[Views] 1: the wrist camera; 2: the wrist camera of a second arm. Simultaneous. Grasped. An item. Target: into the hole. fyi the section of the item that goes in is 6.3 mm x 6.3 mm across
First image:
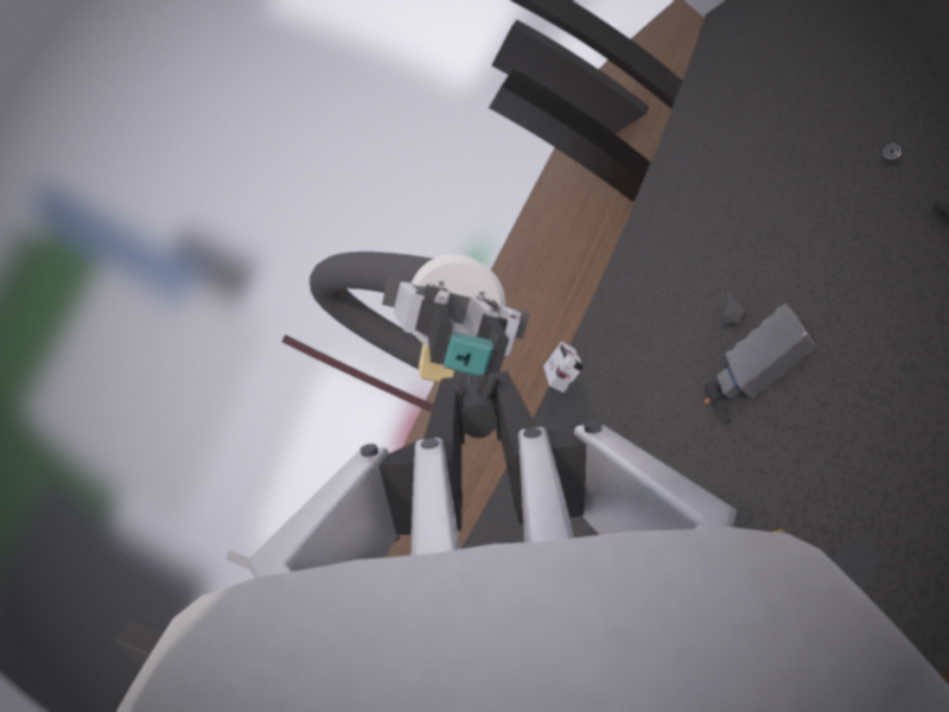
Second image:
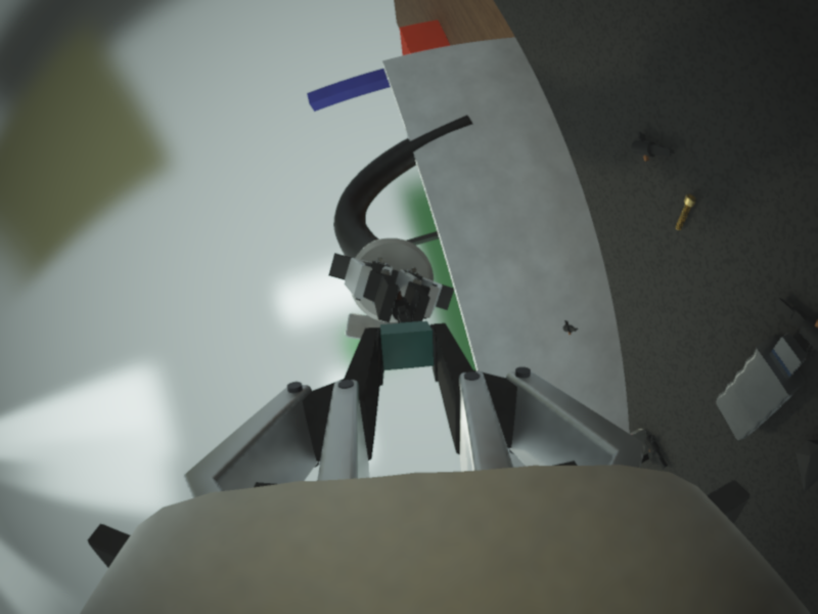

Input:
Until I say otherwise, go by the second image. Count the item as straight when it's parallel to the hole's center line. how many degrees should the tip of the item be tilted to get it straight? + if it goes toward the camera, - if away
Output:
-1.6°
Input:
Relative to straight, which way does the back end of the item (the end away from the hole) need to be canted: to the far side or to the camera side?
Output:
Camera side
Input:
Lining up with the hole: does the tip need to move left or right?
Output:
left
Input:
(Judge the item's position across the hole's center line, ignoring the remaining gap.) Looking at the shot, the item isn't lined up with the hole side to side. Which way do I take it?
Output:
Left
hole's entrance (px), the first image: (463, 359)
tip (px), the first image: (474, 378)
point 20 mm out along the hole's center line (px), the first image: (463, 371)
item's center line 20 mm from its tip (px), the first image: (476, 394)
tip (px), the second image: (405, 321)
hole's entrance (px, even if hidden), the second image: (400, 337)
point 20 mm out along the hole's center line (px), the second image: (397, 325)
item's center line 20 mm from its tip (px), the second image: (402, 313)
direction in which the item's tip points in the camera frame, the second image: [0.12, 0.20, -0.97]
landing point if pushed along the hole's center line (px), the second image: (410, 336)
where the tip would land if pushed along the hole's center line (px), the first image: (472, 361)
